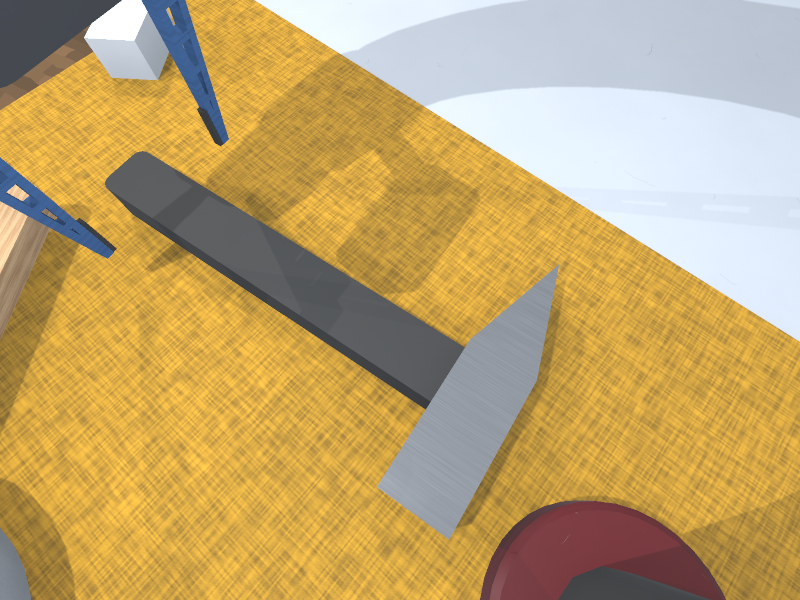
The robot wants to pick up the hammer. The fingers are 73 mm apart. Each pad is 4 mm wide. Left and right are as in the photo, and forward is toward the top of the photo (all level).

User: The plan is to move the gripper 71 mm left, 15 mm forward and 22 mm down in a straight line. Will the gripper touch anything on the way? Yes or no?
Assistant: Yes
